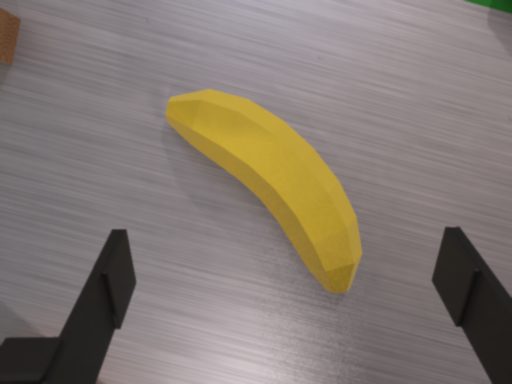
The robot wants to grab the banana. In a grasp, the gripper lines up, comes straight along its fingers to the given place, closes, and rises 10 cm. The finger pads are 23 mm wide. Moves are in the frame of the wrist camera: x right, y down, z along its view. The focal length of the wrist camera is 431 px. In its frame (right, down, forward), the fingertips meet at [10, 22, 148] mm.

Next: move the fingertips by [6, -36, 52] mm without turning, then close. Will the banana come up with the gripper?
No

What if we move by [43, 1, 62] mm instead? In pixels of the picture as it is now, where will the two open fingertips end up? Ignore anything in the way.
[257, 240] and [471, 238]

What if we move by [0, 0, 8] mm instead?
[138, 253] and [428, 250]

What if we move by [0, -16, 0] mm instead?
[132, 210] and [437, 208]

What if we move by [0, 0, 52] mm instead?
[164, 239] and [390, 238]

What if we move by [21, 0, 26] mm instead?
[202, 247] and [462, 245]

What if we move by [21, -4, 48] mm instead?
[207, 231] and [438, 230]
